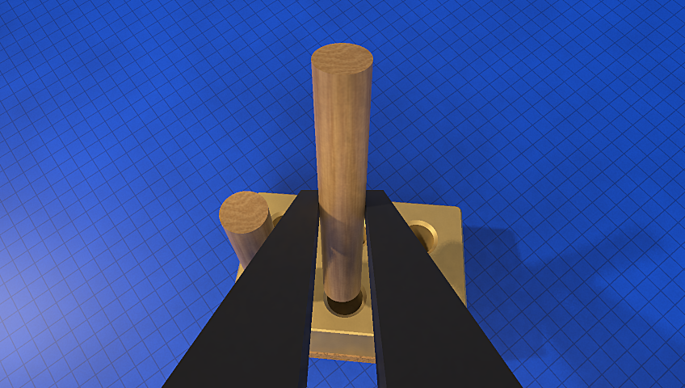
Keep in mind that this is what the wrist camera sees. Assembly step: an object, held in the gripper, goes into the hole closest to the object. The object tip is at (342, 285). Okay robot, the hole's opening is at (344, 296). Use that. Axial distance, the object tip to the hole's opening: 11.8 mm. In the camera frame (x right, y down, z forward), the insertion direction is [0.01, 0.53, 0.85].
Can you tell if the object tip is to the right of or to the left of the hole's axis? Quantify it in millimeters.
1 mm left
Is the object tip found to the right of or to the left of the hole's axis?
left
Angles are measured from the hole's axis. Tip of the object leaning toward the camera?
Yes
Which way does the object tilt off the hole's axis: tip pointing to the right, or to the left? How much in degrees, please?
1° left
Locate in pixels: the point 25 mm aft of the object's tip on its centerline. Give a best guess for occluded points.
(342, 244)
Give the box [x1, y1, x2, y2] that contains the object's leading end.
[323, 269, 360, 301]
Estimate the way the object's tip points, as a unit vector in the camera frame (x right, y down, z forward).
[0.00, 0.69, 0.73]
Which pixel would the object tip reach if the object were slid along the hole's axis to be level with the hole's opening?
(342, 296)
